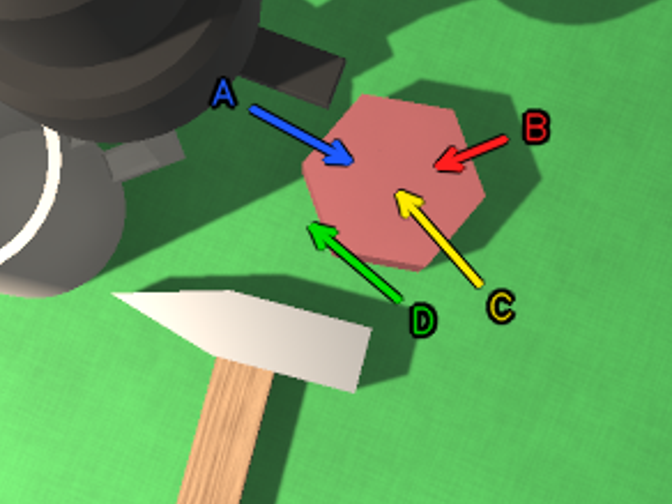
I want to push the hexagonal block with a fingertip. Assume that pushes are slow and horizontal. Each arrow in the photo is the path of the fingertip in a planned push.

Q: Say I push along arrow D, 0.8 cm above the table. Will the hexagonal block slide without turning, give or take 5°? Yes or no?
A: No
